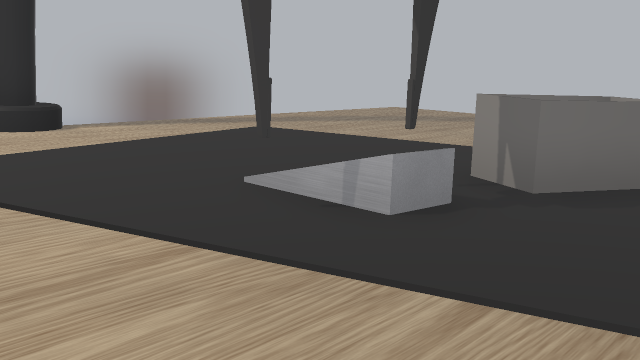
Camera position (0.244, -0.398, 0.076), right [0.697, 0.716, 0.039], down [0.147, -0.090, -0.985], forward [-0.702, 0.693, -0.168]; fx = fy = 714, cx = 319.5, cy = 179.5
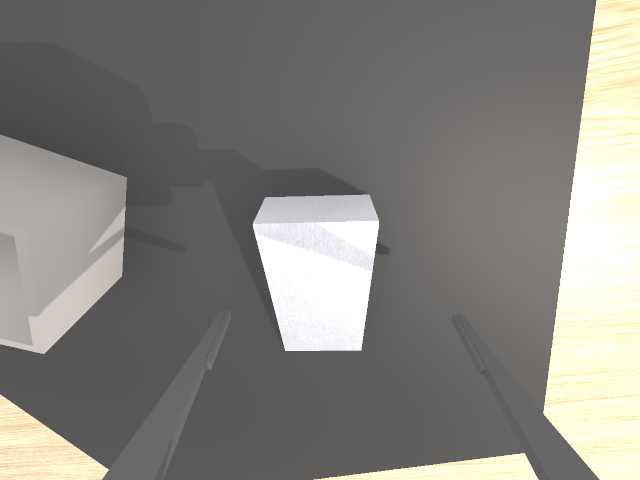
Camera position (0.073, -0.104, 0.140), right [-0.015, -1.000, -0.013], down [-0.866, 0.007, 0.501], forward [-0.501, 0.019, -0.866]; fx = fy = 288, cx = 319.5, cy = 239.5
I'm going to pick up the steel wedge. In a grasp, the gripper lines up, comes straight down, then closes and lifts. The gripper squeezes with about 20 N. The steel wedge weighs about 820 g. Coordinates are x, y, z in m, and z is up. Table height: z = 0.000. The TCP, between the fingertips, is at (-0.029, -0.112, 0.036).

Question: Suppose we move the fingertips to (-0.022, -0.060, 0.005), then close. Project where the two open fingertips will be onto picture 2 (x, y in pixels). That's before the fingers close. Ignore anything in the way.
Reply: (154, 265) and (342, 267)

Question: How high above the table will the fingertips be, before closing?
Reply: 0.005 m

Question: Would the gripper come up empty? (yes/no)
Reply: yes
